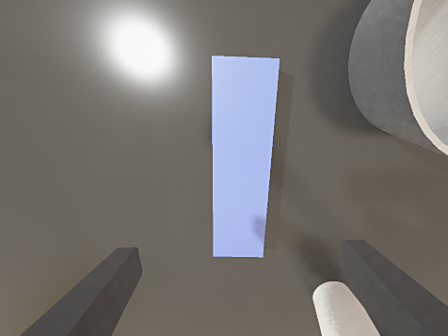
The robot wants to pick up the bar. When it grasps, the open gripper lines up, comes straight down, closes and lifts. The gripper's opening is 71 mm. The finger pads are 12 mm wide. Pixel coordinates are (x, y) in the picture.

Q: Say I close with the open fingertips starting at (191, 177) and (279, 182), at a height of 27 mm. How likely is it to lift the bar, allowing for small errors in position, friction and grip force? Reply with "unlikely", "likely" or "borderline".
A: likely
